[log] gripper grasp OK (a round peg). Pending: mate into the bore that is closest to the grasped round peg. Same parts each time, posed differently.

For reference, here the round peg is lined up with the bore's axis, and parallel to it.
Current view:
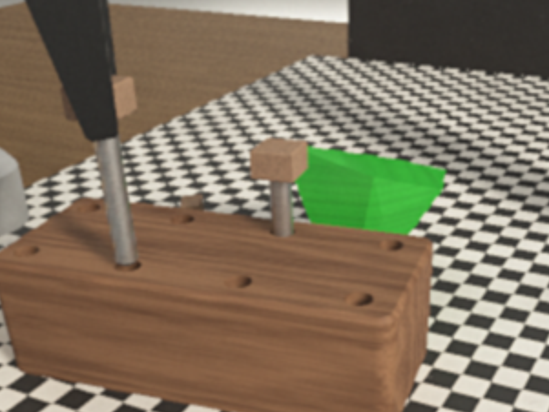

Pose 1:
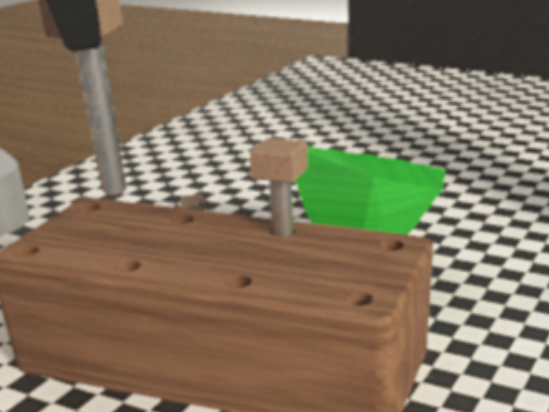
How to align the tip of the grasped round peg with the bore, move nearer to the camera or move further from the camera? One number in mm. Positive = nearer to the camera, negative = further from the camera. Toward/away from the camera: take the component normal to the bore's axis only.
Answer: -1.3
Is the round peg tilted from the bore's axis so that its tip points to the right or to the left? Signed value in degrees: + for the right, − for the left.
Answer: 0.8

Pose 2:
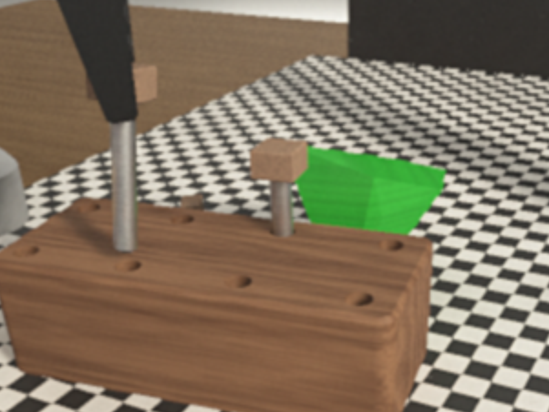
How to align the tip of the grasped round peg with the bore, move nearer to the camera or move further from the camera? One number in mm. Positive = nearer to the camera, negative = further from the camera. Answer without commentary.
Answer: 1.8
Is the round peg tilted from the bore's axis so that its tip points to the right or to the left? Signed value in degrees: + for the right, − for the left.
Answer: -7.6

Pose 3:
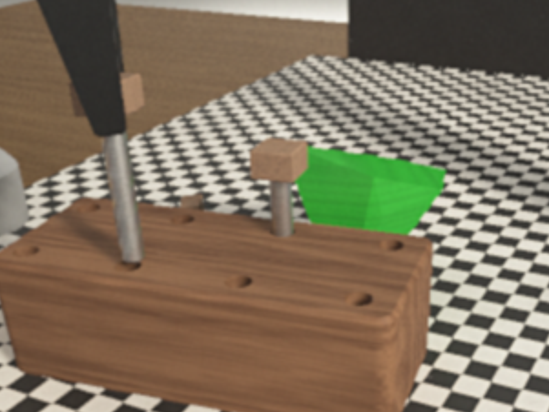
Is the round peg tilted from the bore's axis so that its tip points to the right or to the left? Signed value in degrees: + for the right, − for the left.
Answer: -0.3

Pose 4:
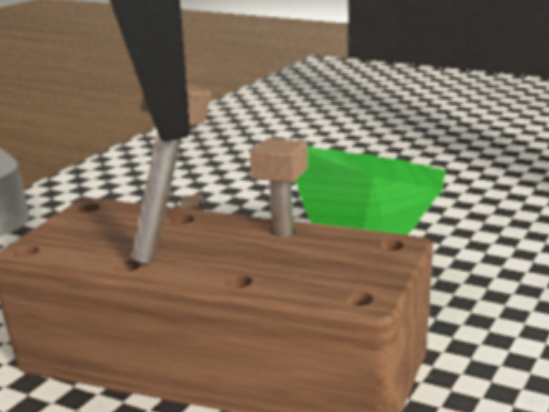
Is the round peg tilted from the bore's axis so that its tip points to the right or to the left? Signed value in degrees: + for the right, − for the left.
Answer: -19.4

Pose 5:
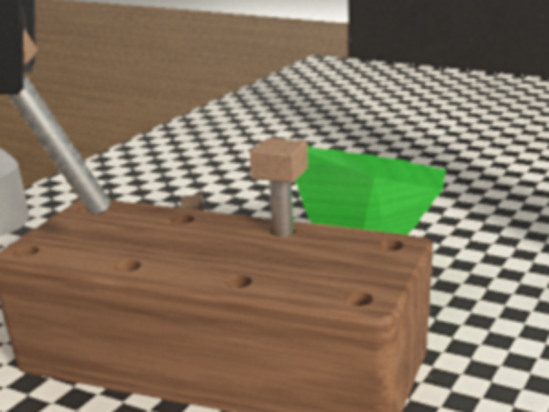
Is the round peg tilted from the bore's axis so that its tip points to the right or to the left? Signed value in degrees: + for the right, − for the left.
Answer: 23.0

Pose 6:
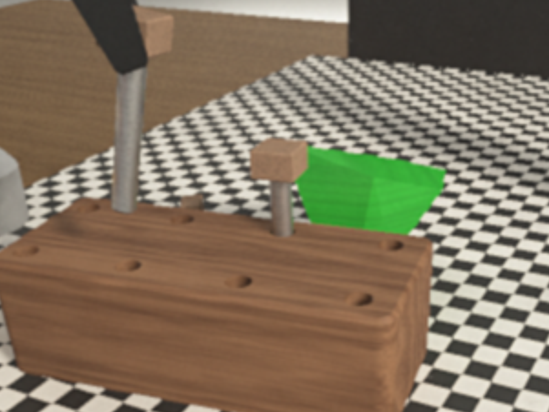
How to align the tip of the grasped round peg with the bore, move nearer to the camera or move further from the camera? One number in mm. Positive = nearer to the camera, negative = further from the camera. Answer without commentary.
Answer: -6.3
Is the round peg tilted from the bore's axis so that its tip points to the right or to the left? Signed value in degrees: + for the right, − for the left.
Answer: -11.8

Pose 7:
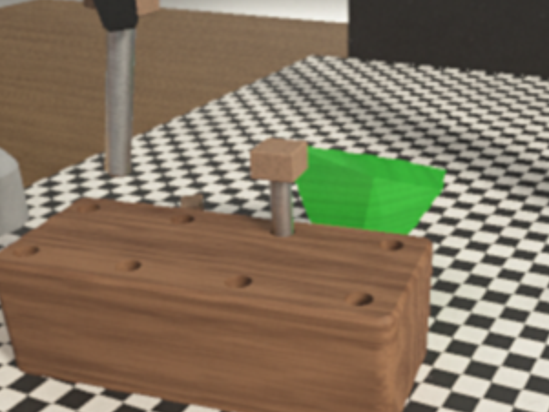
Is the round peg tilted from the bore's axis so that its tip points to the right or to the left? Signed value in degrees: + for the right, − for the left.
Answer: -9.9
